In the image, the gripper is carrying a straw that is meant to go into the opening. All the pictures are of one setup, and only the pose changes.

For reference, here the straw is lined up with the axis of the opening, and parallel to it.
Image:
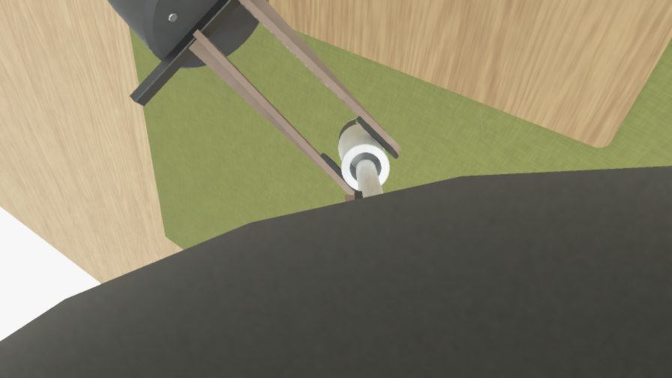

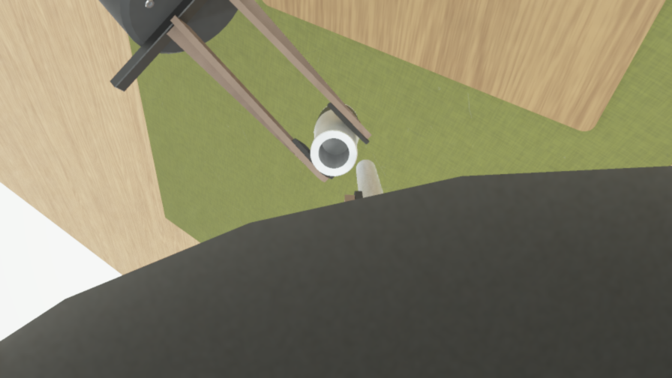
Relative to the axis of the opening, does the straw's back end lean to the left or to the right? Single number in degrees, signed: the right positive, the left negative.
1

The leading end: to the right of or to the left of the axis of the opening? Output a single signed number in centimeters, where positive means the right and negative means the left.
1.38
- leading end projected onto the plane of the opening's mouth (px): [365, 164]

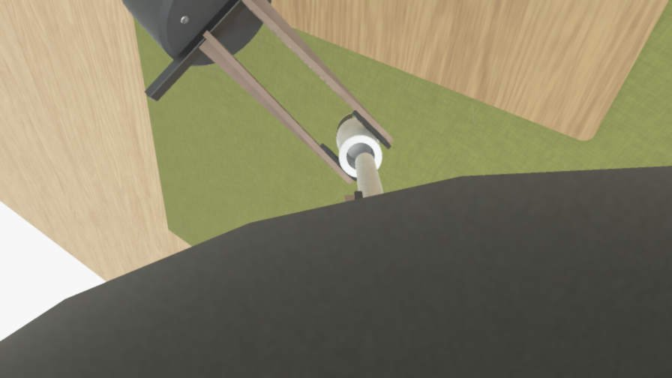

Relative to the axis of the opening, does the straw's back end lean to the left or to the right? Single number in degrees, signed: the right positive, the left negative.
0

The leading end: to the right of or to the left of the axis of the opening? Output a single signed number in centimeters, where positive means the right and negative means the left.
0.10
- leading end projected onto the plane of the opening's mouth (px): [362, 150]
